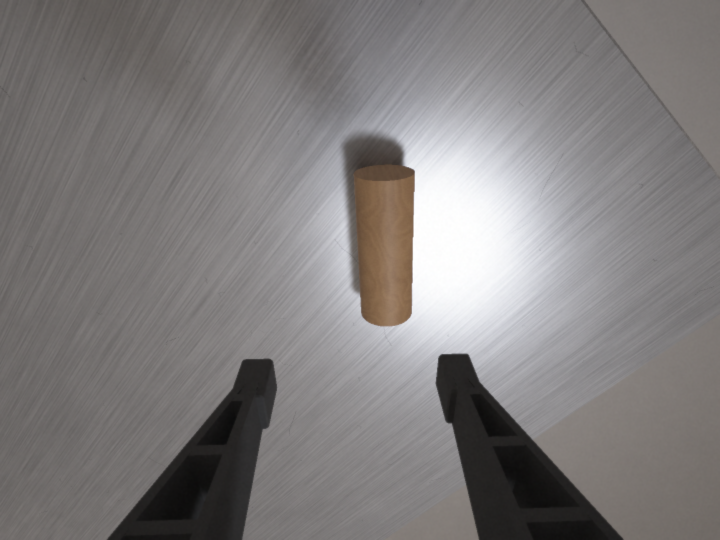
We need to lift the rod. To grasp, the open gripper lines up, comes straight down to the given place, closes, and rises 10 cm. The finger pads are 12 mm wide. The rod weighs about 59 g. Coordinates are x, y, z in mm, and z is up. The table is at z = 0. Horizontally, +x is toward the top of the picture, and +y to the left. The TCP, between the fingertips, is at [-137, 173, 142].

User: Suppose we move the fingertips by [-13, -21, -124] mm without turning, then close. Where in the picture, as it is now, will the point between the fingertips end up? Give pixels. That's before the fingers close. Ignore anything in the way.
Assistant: [386, 251]

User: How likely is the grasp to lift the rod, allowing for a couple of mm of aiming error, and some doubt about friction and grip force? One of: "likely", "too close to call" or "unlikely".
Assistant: likely

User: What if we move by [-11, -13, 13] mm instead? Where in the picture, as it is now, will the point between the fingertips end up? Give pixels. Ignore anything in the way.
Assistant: [394, 422]

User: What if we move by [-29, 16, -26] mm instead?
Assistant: [319, 380]

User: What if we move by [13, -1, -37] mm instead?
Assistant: [358, 286]

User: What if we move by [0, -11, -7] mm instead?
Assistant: [385, 358]

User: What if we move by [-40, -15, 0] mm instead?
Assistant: [393, 445]

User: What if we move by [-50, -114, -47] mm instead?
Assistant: [571, 376]

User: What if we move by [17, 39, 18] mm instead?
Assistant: [222, 372]

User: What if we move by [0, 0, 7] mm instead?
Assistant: [356, 387]
